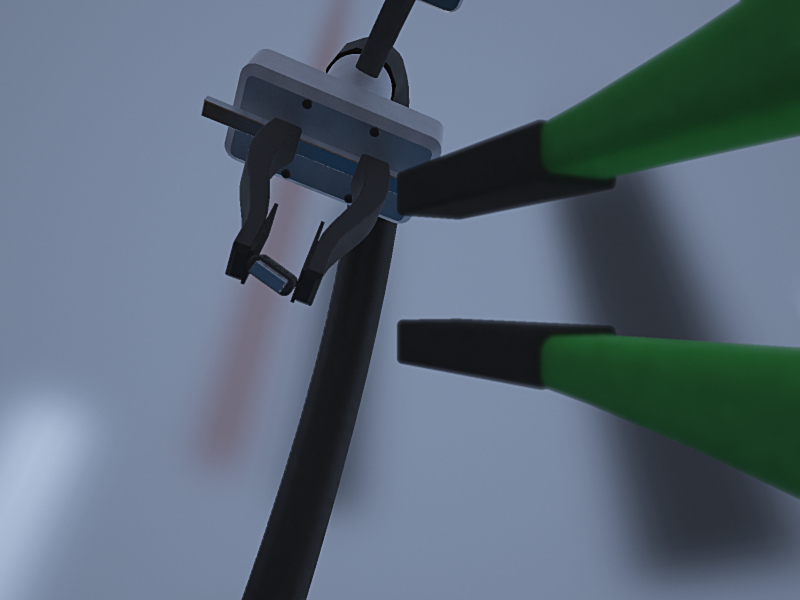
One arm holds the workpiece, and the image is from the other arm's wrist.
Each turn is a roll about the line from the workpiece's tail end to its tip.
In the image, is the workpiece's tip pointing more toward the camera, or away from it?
toward

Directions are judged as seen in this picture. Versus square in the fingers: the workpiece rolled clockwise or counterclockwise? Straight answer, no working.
clockwise

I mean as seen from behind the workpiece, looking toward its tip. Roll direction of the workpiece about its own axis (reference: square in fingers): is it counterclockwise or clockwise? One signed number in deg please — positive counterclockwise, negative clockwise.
15.5
